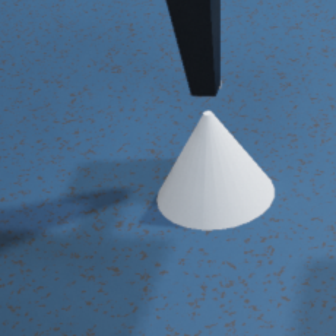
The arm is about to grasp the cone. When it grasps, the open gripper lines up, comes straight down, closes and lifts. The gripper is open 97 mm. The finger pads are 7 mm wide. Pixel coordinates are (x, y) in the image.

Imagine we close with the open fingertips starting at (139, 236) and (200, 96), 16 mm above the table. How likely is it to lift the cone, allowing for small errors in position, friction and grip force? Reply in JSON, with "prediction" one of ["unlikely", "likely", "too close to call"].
{"prediction": "unlikely"}
